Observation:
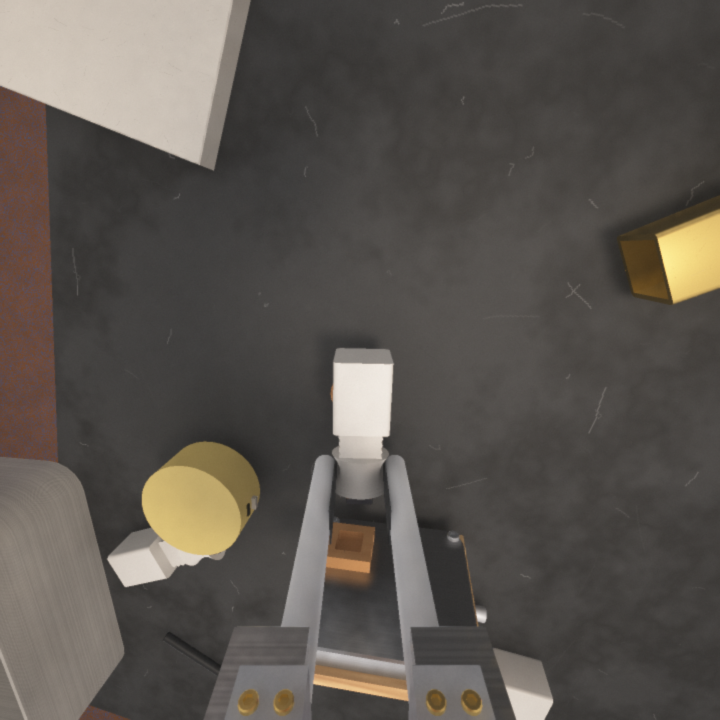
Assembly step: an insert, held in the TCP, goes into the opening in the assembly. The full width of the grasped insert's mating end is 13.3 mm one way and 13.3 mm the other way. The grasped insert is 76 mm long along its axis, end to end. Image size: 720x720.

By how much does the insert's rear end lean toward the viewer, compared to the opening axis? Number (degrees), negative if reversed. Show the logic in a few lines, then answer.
If it were straight, the insert would be seen about 53° from end-on
It's seen about 53° from end-on
Its rear end leans 53 - 53 = 0°
Answer: 0
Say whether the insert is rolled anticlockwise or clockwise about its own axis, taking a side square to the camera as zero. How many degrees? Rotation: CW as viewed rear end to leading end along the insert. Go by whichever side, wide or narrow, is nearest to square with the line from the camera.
Anticlockwise, 1 deg
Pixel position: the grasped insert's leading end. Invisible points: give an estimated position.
[359, 496]
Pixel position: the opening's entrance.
[349, 540]
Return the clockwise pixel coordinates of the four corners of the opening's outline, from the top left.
[339, 529], [364, 533], [360, 552], [334, 549]
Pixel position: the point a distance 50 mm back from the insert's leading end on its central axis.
[361, 407]
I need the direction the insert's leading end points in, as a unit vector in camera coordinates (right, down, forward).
[-0.02, 0.96, 0.29]
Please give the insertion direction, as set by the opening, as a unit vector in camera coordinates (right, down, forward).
[-0.02, 0.96, 0.29]
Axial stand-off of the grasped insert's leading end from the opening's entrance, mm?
27.7 mm
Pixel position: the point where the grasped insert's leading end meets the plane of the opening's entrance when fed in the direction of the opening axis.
[358, 539]
